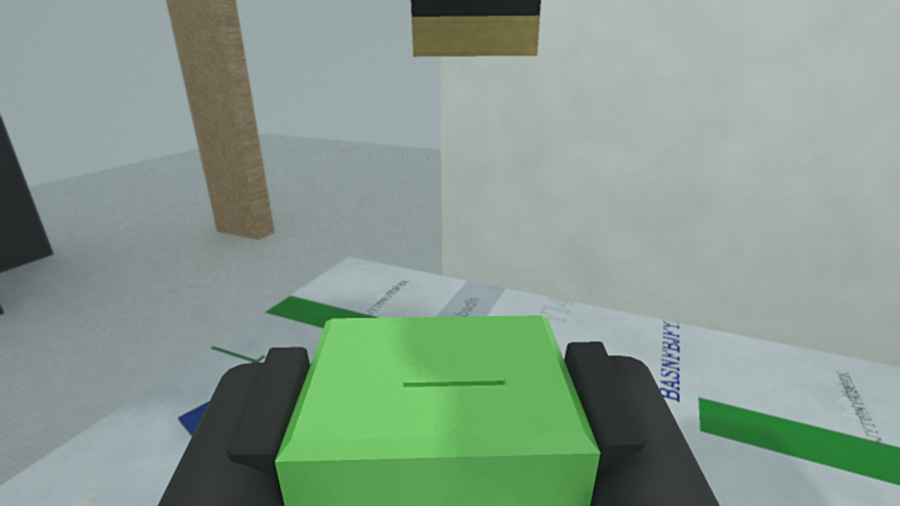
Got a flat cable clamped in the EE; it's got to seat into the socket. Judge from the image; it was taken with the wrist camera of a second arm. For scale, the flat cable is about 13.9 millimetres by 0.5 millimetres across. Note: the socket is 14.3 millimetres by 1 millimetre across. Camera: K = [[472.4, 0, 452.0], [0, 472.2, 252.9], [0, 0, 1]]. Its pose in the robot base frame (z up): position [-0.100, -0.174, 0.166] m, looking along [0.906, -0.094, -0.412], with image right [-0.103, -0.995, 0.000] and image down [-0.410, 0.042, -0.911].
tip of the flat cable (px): [475, 56]
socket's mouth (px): [453, 382]
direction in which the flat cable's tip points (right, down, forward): [0.01, 0.88, 0.48]
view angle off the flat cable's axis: 84°
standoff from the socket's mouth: 42.6 mm
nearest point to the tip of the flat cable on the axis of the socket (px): [455, 58]
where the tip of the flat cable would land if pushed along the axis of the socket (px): [468, 360]
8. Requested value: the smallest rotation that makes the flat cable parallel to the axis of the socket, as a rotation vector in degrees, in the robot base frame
[1, 3, 0]
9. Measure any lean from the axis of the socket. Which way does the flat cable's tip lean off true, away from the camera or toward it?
Away
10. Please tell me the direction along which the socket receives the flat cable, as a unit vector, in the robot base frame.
[0.02, 0.00, -1.00]
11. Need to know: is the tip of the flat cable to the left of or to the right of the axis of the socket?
right
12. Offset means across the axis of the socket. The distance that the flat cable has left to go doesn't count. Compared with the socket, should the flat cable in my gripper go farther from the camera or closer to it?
It should go closer to the camera.
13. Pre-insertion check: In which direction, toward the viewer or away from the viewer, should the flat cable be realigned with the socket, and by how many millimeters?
Toward the viewer, 4.8 mm
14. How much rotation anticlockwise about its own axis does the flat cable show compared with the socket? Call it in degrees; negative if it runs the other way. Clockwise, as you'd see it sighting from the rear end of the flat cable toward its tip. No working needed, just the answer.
-3
